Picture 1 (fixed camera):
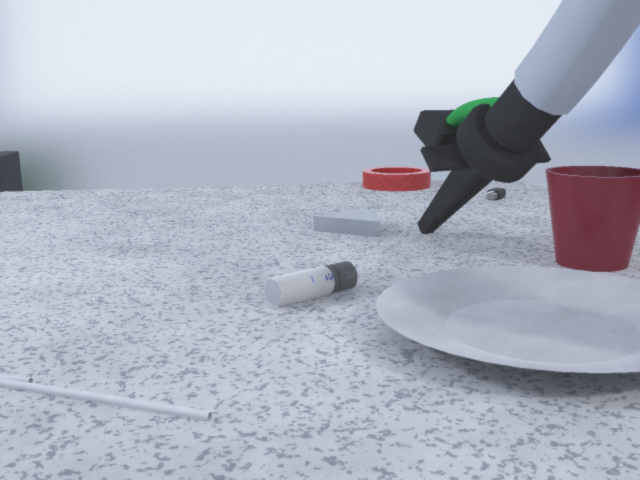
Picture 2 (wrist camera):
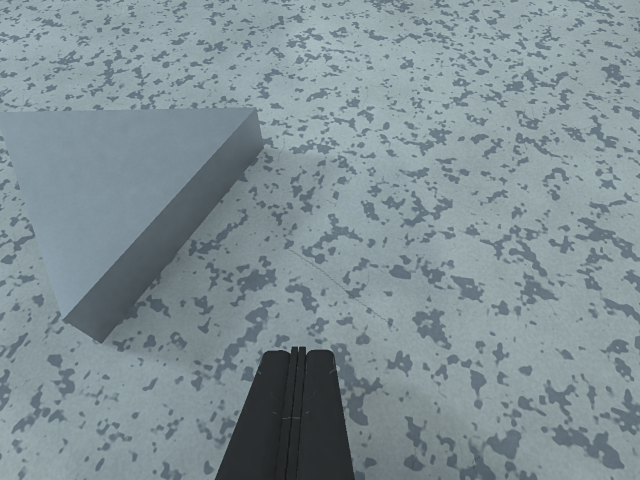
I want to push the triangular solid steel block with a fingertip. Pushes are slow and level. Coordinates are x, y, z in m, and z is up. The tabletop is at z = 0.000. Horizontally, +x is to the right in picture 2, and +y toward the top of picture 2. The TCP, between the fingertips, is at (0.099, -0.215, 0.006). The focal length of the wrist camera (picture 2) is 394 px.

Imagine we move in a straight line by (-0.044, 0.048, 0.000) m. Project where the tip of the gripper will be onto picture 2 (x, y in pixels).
(147, 198)

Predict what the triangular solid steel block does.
It slides along with almost no turn.
